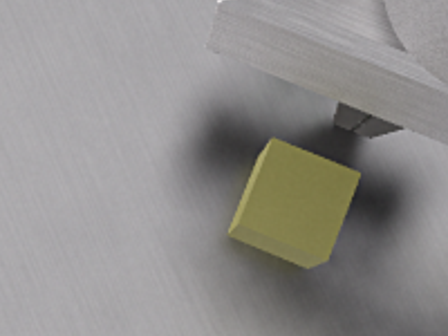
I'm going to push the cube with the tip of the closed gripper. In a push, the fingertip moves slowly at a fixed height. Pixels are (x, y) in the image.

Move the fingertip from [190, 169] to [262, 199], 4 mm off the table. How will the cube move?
It slides along with almost no turn.
